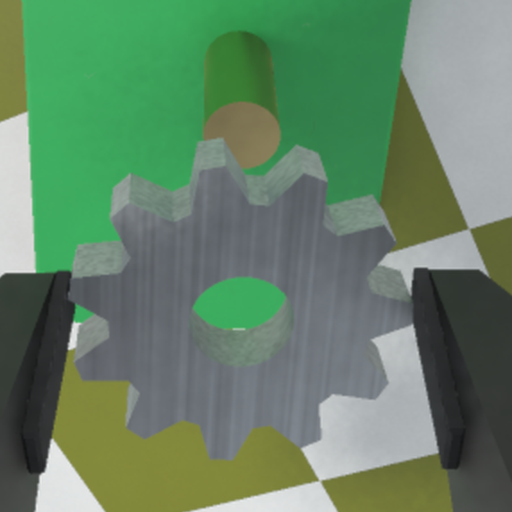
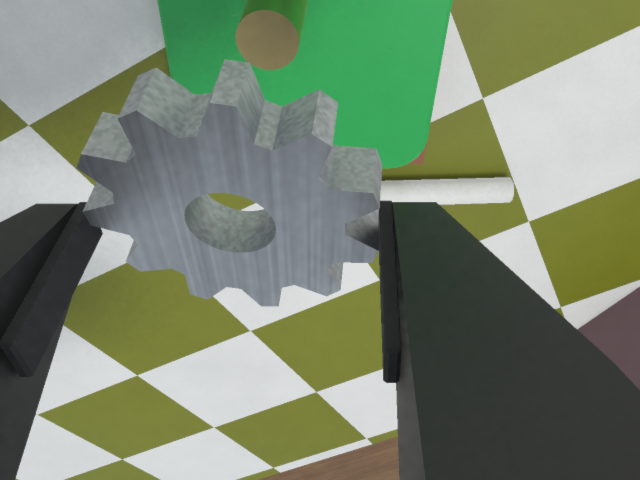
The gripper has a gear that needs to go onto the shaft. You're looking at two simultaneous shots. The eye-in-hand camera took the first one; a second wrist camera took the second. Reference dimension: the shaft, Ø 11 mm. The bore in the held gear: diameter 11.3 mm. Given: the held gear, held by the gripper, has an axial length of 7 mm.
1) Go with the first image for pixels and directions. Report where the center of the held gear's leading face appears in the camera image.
[237, 288]

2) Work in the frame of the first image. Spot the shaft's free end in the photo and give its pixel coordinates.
[241, 136]

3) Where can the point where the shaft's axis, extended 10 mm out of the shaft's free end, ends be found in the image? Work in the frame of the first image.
[243, 172]

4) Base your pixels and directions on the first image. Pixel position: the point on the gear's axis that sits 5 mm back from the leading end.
[240, 311]

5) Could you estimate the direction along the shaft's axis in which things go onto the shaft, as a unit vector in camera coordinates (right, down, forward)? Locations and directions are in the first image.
[-0.04, -0.53, 0.85]

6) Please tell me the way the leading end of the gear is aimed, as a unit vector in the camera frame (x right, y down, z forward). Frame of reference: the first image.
[-0.08, -0.43, 0.90]

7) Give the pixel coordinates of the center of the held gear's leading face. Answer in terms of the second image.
[241, 182]

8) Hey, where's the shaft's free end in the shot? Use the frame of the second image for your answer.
[267, 41]

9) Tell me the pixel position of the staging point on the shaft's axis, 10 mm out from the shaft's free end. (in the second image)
[259, 70]

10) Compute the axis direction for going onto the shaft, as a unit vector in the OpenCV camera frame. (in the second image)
[0.07, -0.71, 0.71]

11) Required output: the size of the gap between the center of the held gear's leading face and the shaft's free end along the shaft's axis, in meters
0.0372 m

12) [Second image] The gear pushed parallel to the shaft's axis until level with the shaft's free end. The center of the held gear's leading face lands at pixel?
[275, 46]

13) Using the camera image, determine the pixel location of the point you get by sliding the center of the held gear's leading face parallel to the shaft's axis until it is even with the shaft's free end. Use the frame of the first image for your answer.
[232, 130]

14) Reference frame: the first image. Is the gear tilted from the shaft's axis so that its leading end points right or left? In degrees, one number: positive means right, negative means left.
-2.6

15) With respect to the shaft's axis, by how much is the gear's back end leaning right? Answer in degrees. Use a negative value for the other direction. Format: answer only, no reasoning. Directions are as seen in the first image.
+2.6

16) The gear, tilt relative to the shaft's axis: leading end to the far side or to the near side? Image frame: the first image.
far side

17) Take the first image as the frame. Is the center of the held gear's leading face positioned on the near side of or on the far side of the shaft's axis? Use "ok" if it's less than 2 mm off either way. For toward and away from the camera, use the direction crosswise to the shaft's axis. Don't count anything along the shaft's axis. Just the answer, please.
ok

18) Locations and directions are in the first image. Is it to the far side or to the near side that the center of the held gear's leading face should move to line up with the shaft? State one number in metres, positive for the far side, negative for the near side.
+0.0010

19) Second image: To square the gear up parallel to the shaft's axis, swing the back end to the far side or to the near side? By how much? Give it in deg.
near side, 6.9°

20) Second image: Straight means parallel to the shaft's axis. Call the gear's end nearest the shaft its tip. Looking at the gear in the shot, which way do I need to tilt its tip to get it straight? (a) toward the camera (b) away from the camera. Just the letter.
b

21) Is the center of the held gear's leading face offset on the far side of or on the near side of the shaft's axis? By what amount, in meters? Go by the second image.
far side, 0.0005 m

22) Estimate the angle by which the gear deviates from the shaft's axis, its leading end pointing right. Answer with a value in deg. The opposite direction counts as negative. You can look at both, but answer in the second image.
+0.1

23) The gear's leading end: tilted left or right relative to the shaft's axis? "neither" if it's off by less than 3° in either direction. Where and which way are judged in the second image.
neither
